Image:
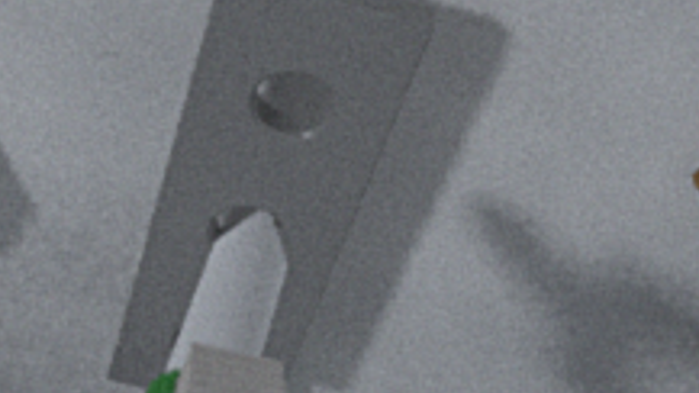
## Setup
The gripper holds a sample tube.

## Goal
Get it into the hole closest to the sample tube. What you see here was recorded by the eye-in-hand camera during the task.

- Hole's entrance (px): (292, 106)
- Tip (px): (263, 218)
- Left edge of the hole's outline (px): (253, 102)
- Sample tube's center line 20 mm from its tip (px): (225, 330)
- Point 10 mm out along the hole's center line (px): (288, 151)
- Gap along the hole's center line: 25.6 mm
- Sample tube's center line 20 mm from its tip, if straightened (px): (251, 341)
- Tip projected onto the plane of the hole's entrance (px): (275, 94)
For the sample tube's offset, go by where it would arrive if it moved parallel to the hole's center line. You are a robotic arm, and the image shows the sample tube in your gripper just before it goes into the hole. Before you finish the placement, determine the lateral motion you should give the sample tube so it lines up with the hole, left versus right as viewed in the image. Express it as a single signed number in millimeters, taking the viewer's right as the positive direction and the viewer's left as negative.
+2.5 mm
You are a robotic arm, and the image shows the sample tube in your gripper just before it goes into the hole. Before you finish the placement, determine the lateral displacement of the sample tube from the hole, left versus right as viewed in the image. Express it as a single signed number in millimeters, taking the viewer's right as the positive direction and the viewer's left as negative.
-2.5 mm
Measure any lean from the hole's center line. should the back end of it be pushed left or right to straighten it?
right
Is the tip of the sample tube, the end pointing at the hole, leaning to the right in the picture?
Yes
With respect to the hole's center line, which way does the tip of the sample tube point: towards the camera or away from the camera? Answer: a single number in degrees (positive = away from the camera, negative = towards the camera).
3
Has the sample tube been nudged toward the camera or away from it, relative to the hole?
Toward it
